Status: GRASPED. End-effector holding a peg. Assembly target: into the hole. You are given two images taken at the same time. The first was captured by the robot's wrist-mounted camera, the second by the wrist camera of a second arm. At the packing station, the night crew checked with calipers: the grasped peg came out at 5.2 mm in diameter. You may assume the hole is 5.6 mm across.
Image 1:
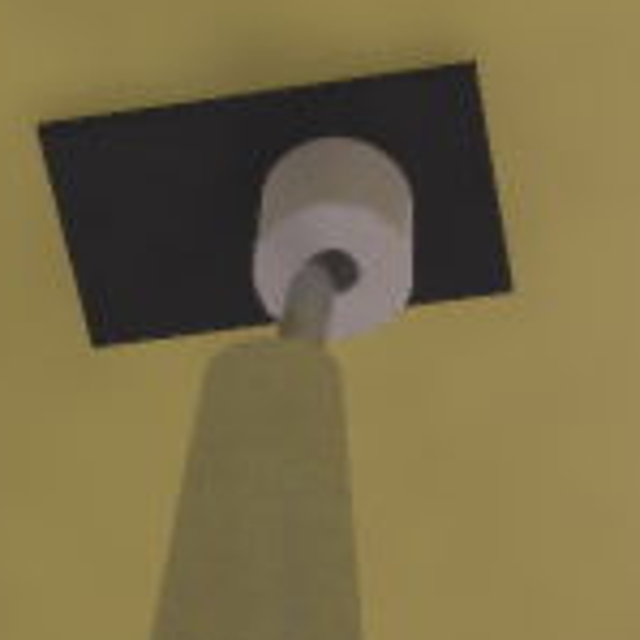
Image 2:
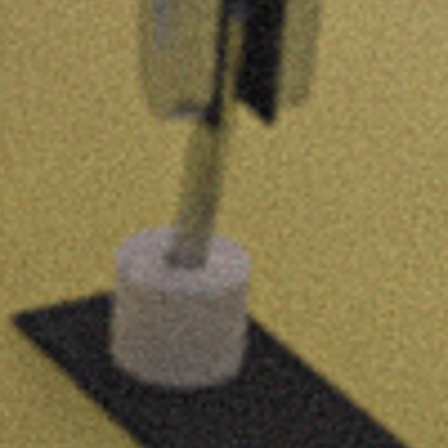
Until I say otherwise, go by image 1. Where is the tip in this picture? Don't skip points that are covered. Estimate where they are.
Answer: (314, 273)

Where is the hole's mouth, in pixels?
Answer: (332, 273)

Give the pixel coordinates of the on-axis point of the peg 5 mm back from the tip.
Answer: (308, 302)

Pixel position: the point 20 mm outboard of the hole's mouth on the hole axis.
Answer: (325, 392)

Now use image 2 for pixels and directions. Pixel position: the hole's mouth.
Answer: (184, 257)

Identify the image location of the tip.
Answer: (189, 262)

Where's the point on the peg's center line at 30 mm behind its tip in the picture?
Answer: (227, 40)

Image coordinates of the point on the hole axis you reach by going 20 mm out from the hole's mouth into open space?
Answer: (196, 108)

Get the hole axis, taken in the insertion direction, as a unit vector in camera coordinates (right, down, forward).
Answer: [-0.11, 0.76, 0.65]

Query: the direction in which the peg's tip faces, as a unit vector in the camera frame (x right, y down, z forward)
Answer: [-0.19, 0.71, 0.68]

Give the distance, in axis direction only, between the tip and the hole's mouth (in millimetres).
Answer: 0 mm

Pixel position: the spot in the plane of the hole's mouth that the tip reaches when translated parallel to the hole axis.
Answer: (189, 264)

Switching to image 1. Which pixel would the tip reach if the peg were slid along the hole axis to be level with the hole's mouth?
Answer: (315, 272)

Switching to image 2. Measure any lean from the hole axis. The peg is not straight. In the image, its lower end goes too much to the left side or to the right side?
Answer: left

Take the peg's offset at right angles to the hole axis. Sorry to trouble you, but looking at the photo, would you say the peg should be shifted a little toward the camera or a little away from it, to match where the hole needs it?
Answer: away

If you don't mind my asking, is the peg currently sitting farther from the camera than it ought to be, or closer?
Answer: closer

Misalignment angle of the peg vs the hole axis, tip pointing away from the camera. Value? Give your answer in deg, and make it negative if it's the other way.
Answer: 3

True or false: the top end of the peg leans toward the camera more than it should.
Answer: True

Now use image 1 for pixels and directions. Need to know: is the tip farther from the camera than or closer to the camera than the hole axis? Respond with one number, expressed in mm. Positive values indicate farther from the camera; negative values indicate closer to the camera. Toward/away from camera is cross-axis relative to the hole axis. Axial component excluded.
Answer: 0
